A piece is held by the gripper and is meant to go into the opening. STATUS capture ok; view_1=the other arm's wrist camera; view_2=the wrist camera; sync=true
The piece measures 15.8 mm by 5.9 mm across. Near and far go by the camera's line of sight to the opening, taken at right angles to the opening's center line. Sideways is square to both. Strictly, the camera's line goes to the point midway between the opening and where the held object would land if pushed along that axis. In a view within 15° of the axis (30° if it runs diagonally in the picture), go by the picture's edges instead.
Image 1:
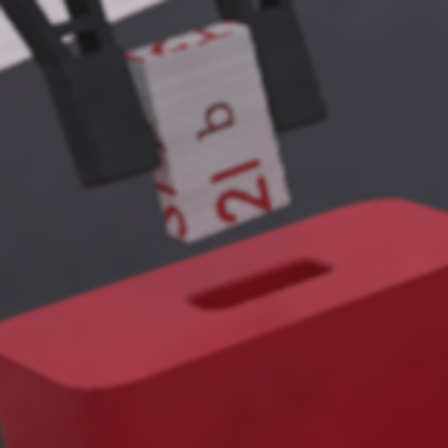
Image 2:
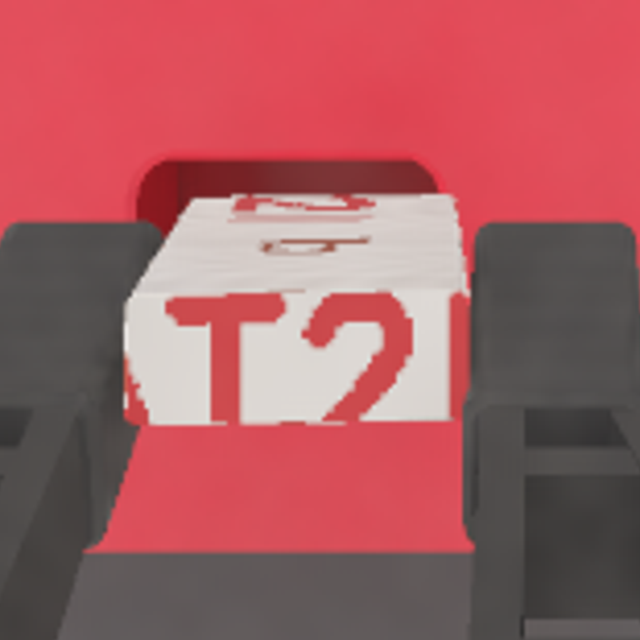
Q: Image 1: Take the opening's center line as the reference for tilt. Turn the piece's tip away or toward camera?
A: toward

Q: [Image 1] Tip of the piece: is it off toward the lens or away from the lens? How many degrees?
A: Away from the lens, 3.1°

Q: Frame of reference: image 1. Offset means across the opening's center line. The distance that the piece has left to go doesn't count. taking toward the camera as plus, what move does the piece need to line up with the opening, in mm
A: -3 mm

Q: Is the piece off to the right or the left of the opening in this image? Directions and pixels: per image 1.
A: The left
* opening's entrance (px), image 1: (261, 283)
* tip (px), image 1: (230, 217)
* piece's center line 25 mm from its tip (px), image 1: (189, 54)
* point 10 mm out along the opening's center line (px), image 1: (248, 219)
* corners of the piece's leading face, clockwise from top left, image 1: (167, 233), (270, 194), (291, 202), (188, 242)
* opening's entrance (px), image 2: (287, 235)
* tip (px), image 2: (322, 247)
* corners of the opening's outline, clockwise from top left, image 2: (135, 159), (439, 159), (438, 312), (134, 312)
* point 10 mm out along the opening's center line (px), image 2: (266, 271)
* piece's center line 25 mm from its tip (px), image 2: (299, 347)
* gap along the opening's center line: 12 mm
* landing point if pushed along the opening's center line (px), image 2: (341, 207)
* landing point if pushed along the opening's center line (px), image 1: (245, 293)

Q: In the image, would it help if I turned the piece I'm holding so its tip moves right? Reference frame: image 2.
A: Yes

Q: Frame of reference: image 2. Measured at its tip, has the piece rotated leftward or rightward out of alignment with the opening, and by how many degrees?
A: Leftward, 3.5°
